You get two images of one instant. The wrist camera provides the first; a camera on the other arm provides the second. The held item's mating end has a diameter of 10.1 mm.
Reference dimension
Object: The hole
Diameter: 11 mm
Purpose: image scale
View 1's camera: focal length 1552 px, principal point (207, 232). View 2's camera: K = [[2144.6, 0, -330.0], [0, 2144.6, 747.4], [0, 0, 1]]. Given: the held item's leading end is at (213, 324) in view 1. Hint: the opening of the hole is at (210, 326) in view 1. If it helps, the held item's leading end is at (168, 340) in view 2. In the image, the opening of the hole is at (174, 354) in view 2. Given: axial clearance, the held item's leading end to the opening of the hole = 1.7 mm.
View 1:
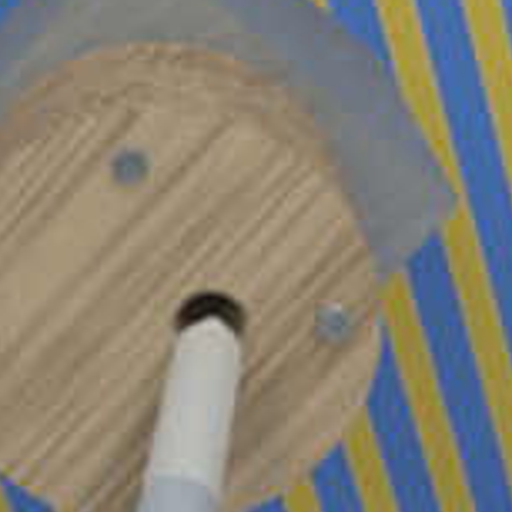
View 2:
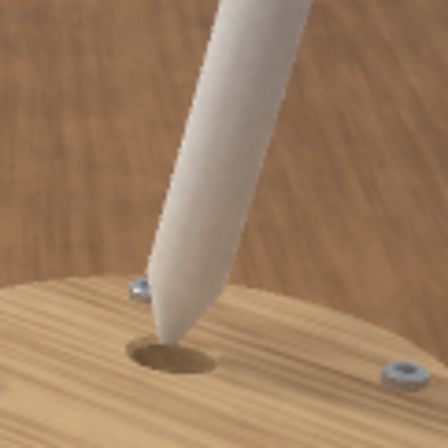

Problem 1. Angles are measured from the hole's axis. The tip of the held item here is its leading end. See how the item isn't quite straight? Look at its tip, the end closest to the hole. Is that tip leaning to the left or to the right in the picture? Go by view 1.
Right
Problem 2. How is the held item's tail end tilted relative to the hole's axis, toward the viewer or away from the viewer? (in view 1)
Away
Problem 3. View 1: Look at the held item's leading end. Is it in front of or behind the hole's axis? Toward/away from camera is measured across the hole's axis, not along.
In front
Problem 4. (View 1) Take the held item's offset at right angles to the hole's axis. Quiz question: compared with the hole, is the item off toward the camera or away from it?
Toward it
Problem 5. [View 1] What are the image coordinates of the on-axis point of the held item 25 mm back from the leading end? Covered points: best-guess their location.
(197, 406)
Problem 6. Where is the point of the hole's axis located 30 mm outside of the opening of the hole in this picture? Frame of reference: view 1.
(215, 410)
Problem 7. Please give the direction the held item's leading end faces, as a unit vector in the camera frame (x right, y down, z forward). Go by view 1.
[0.09, -0.42, 0.90]
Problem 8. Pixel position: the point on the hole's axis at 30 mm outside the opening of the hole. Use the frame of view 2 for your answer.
(212, 127)
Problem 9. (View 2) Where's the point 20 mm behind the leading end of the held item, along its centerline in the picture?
(208, 200)
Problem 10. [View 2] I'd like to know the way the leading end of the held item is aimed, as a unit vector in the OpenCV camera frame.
[-0.10, 0.75, 0.65]
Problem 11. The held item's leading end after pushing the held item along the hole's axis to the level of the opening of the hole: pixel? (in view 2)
(166, 352)
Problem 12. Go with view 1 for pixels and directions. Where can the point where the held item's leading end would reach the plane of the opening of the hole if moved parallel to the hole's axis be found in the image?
(213, 320)
